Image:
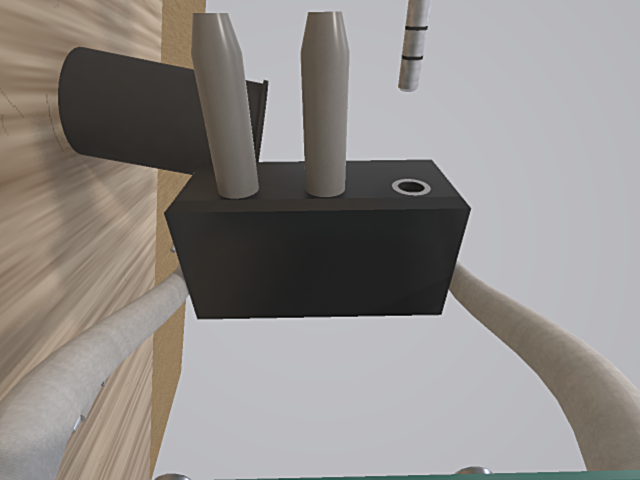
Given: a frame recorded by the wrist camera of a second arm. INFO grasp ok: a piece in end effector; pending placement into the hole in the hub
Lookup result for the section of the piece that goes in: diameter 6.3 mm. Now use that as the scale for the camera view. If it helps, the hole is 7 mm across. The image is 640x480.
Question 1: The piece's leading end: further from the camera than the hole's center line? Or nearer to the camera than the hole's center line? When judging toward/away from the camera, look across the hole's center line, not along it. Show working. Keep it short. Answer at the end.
Leading end at [407, 90], hole at [411, 186]
Gap along the axis ≈ 17.5 mm
Pushed straight in, it lands at [400, 144]
Its miss has a component of 41.0 px further from the camera
Scale that way ≈ 1.19 px/mm
Offset = 41.0 / 1.19 = 34.5 mm
=> Further
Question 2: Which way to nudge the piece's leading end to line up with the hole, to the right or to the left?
Right
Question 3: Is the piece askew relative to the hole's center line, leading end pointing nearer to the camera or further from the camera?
Further
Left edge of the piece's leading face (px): [400, 89]
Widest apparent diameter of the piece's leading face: 14 px
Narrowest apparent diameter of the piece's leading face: 3 px
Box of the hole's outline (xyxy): [397, 181, 424, 192]
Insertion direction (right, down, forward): [0.01, 0.83, 0.56]
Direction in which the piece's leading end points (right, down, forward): [0.01, 0.79, 0.61]
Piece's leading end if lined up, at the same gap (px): [421, 118]
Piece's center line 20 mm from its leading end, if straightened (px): [417, 14]
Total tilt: 3°
